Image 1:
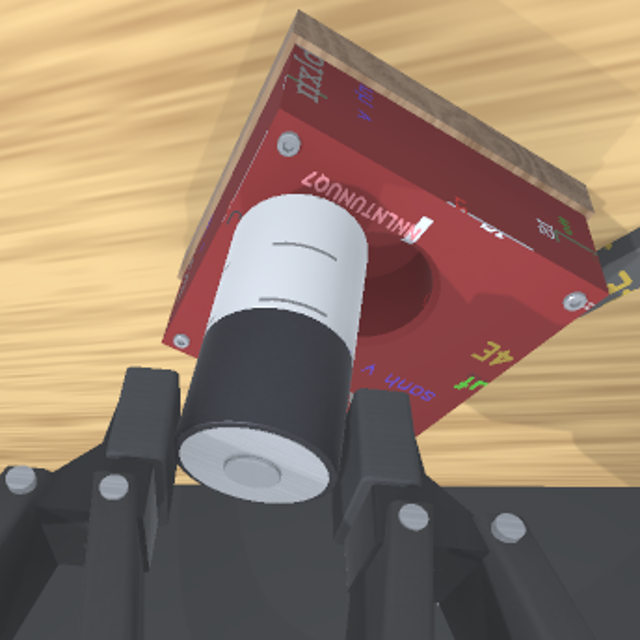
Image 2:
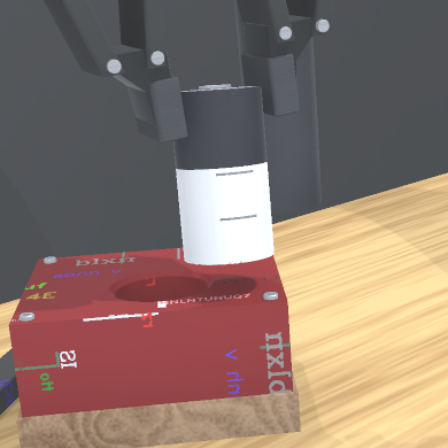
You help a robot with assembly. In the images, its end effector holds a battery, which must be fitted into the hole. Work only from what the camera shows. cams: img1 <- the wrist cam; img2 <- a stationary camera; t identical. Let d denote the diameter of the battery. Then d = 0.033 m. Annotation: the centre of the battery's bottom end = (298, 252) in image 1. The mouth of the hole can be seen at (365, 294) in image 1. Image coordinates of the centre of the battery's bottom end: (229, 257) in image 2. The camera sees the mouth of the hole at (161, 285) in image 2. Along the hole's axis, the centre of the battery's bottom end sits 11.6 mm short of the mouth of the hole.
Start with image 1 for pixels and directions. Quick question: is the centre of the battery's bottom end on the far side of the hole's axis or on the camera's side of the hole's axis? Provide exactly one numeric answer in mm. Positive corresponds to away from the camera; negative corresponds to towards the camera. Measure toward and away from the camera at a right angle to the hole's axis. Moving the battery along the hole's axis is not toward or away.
-21.3

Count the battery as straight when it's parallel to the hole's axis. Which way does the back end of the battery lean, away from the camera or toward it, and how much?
Away from the camera, 6 degrees.

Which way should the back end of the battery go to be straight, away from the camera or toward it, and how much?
Toward the camera, 6 degrees.

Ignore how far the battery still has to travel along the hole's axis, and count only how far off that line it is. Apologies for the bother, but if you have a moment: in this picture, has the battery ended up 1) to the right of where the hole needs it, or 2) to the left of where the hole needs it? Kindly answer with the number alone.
2

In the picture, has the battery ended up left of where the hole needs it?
Yes

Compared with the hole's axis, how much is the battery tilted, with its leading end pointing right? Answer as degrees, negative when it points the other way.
3

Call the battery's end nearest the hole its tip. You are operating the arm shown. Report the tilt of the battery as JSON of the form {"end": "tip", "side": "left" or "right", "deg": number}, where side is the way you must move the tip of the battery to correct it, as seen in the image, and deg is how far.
{"end": "tip", "side": "left", "deg": 3}
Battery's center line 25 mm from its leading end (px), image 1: (282, 330)
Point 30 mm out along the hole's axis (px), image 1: (361, 372)
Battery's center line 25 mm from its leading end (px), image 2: (223, 189)
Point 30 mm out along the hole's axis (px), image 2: (153, 207)
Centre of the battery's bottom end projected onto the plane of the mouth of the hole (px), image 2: (231, 287)
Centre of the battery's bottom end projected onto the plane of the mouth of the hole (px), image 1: (303, 224)
